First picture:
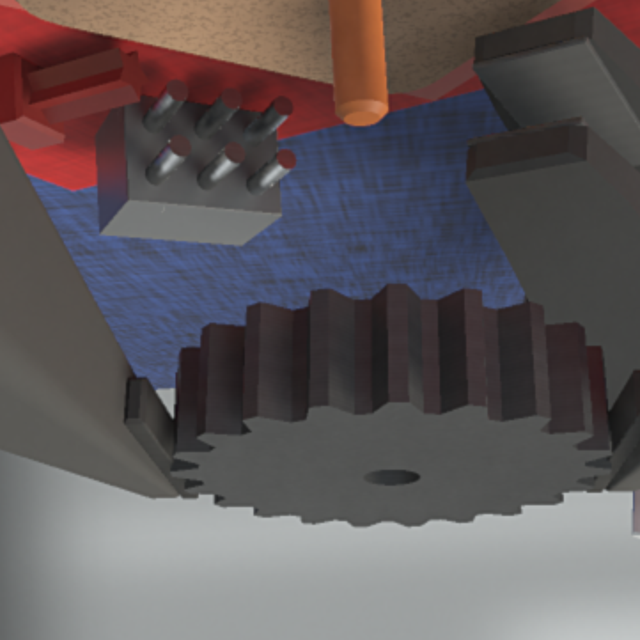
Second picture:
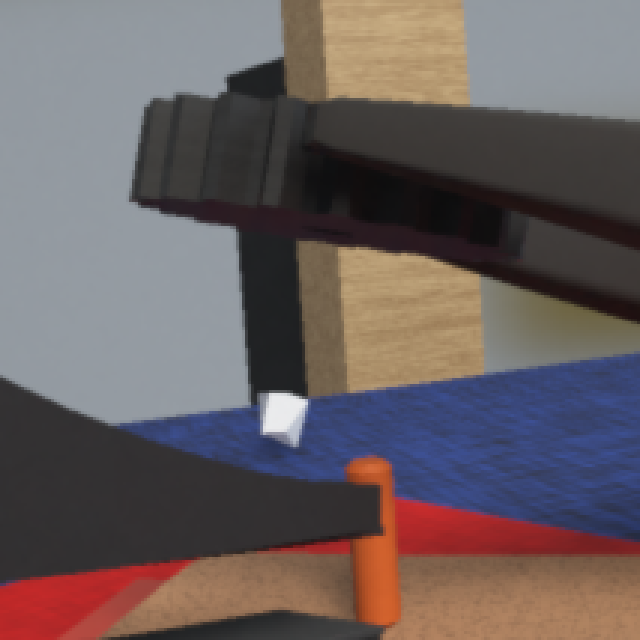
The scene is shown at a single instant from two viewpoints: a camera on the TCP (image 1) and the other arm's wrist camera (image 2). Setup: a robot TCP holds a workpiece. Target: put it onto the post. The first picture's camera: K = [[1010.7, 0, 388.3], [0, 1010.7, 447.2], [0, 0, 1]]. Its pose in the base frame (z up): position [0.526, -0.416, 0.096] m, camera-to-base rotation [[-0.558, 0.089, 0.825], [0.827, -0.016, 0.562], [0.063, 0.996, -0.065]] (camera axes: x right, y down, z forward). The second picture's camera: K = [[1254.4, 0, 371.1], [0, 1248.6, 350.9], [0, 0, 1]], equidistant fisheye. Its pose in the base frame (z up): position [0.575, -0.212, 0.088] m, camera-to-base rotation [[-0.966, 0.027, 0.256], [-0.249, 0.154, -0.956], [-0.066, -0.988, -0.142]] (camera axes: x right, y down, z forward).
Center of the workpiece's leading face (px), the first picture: [390, 380]
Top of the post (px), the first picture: [362, 118]
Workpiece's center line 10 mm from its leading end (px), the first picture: [391, 466]
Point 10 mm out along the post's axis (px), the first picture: [367, 208]
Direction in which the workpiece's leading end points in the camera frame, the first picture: [-0.01, -0.95, 0.30]
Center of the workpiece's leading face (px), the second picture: [326, 231]
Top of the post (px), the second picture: [367, 461]
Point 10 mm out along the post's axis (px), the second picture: [362, 381]
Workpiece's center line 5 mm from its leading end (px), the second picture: [333, 189]
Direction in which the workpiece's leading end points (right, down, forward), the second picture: [-0.15, 0.99, 0.01]
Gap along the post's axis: 28.5 mm
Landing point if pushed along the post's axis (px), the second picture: [343, 467]
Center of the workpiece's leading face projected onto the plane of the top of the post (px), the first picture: [374, 130]
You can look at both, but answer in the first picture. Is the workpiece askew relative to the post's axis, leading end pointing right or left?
Right
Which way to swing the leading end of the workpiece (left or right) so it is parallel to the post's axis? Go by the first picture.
Left
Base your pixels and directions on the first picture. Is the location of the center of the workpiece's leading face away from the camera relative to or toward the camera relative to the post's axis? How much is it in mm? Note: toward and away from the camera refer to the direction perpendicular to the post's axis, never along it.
Away, 3.5 mm
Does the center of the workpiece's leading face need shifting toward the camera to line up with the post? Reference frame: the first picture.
Yes
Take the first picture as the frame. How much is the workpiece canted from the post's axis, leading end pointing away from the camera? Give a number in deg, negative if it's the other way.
14
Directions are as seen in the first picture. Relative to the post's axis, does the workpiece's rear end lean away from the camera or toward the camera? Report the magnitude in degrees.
Toward, 14°
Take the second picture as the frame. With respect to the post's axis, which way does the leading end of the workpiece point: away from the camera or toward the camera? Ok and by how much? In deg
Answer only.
Toward, 7°
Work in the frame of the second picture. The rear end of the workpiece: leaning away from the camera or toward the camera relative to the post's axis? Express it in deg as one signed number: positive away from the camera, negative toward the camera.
7
